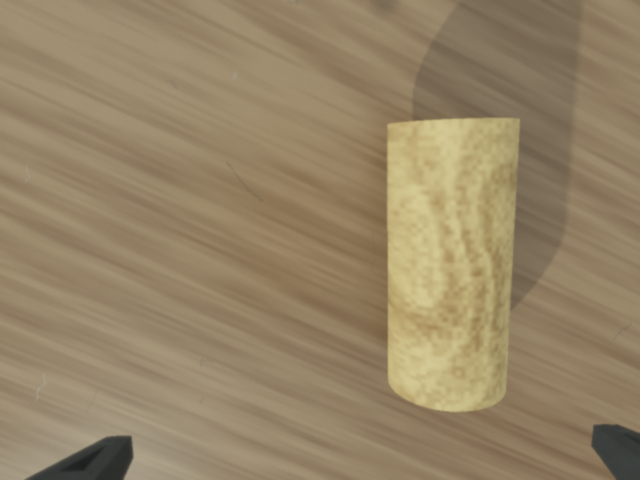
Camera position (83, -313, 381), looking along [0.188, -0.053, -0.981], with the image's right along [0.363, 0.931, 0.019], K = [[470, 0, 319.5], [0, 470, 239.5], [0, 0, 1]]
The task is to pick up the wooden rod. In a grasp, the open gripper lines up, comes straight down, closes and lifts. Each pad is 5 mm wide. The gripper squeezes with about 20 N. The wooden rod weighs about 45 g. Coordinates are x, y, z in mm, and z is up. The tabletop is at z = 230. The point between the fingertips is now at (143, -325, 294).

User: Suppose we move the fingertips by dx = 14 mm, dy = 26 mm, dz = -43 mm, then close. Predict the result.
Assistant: It's held firmly, and lifts cleanly.
